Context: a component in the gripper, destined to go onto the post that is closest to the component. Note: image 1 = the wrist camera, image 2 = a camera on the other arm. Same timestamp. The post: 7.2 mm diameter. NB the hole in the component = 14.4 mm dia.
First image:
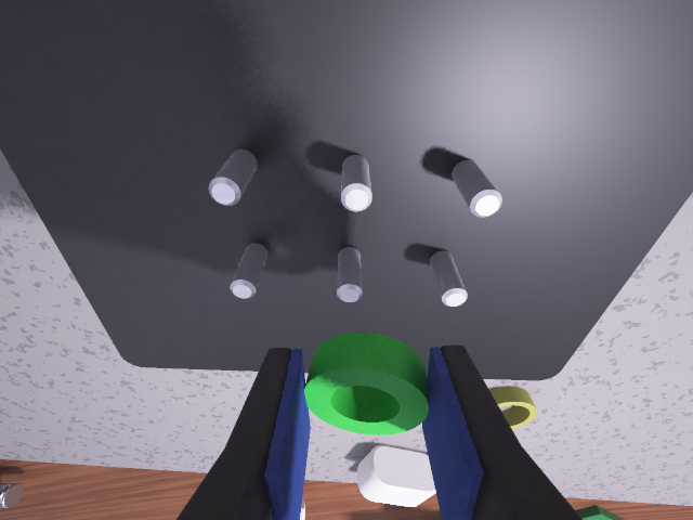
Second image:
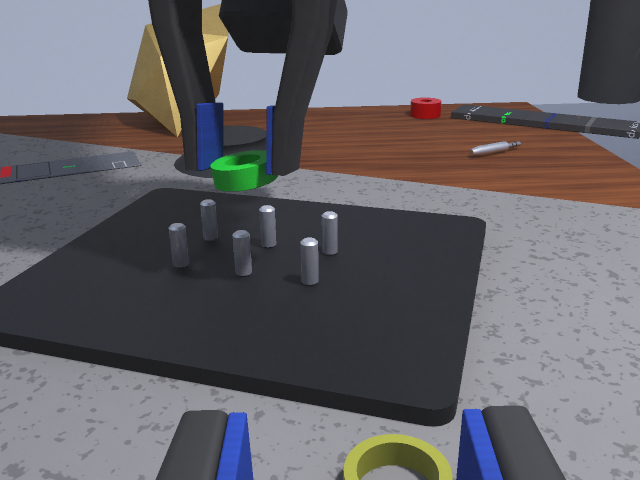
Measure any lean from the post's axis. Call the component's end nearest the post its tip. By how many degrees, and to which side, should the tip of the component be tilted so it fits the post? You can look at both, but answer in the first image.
7° to the left
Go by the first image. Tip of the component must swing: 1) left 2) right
1
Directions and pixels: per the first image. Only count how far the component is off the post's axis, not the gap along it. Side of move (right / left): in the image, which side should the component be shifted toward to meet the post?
Left
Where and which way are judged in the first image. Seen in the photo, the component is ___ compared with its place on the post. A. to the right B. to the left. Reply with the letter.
A
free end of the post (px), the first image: (349, 295)
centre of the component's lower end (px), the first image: (368, 368)
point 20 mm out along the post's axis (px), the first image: (349, 355)
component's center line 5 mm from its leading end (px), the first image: (366, 388)
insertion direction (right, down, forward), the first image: [0.01, -0.61, 0.80]
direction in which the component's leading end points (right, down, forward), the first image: [0.13, -0.61, 0.78]
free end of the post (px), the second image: (240, 232)
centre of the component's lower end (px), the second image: (246, 180)
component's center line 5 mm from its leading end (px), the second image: (244, 168)
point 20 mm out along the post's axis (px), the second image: (237, 187)
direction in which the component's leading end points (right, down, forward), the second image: [0.14, 0.91, 0.39]
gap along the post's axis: 23.3 mm
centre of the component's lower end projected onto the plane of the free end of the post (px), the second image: (249, 233)
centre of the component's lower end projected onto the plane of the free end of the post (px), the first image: (364, 297)
